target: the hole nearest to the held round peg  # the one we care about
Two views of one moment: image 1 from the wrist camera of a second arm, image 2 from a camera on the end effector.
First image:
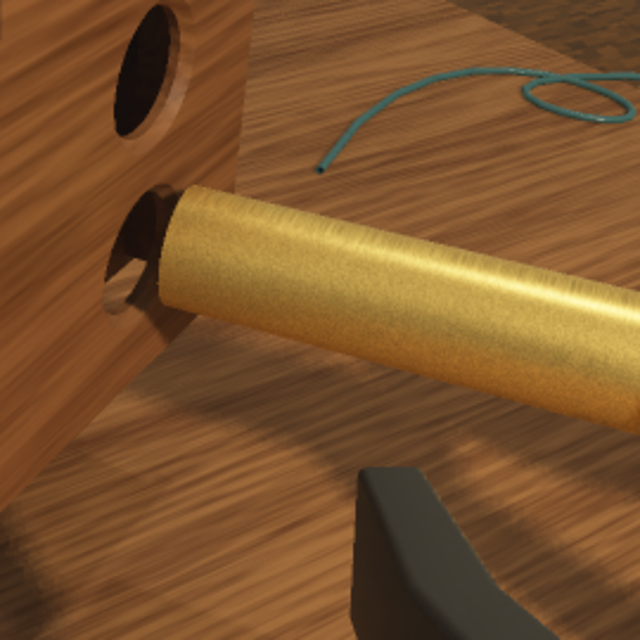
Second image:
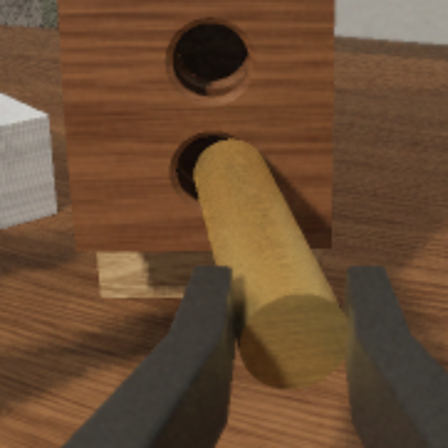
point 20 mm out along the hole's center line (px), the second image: [211, 197]
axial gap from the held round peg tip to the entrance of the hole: 4.7 mm
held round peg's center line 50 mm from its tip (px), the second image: [255, 240]
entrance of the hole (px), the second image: [213, 172]

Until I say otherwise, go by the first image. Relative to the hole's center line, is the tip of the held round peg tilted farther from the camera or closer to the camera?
closer

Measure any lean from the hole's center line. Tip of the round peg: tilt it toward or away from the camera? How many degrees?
Away, 6°
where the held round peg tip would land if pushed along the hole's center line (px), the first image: [158, 237]
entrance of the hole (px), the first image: [142, 256]

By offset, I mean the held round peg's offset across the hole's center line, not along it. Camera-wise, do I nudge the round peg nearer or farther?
nearer
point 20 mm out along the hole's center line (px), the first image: [244, 293]

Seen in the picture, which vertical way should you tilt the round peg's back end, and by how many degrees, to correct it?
Down, 5°

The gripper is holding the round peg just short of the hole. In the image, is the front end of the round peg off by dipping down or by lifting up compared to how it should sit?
down
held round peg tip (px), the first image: [181, 245]
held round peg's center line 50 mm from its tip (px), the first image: [464, 318]
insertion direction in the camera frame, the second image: [-0.06, -0.24, 0.97]
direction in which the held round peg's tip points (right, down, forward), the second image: [-0.19, -0.23, 0.95]
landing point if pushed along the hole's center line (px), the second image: [230, 168]
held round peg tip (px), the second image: [230, 173]
